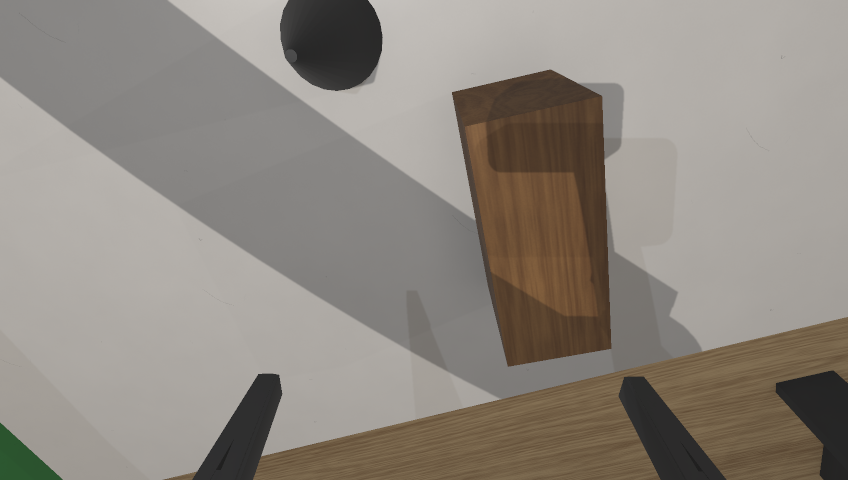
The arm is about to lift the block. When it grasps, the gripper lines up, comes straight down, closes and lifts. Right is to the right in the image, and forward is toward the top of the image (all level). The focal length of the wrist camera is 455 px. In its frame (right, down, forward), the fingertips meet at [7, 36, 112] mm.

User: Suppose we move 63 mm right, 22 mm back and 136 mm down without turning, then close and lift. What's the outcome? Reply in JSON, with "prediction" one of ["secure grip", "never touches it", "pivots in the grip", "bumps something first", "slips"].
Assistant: {"prediction": "secure grip"}

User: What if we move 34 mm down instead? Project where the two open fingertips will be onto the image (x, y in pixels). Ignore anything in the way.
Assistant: [309, 303] and [578, 306]

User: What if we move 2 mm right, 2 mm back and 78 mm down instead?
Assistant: [339, 240] and [548, 243]
